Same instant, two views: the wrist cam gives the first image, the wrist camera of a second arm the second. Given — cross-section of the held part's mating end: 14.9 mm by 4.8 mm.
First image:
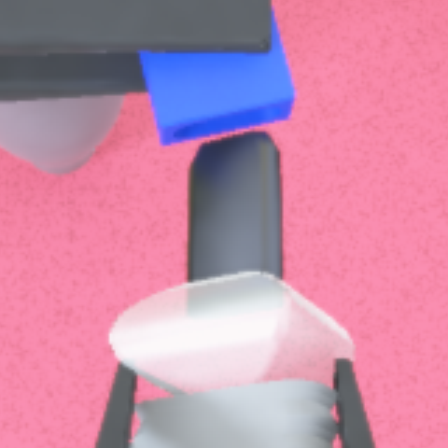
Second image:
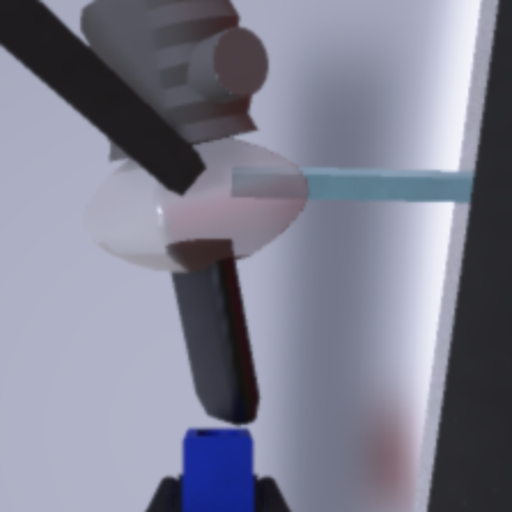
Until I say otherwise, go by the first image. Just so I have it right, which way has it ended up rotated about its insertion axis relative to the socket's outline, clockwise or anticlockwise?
Anticlockwise
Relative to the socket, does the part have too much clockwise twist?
No.
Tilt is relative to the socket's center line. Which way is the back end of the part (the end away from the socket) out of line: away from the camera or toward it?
Toward it
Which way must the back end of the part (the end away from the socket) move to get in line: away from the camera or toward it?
Away from the camera
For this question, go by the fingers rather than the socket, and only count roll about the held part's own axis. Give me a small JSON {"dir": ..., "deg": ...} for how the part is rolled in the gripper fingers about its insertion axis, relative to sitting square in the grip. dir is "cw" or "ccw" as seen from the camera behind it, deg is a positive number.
{"dir": "ccw", "deg": 27}
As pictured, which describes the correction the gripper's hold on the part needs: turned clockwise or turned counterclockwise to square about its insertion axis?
It needs to be turned clockwise.
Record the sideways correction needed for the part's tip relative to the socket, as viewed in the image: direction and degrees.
Left, 12°
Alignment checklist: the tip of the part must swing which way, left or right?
left
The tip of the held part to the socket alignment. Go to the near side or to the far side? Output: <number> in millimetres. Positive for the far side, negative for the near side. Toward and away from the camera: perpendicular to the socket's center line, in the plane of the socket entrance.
-2.0
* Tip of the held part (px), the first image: (234, 141)
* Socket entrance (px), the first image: (227, 123)
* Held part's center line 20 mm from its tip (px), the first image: (234, 266)
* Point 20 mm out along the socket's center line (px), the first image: (260, 252)
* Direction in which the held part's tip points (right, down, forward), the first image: [0.00, -0.90, 0.43]
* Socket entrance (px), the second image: (218, 432)
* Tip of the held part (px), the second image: (230, 416)
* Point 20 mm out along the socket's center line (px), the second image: (218, 299)
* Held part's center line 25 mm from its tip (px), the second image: (199, 253)
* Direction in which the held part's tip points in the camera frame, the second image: [0.19, 0.93, 0.31]
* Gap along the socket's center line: 2.3 mm
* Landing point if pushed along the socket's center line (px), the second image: (230, 432)
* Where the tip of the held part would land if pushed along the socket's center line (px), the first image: (230, 126)
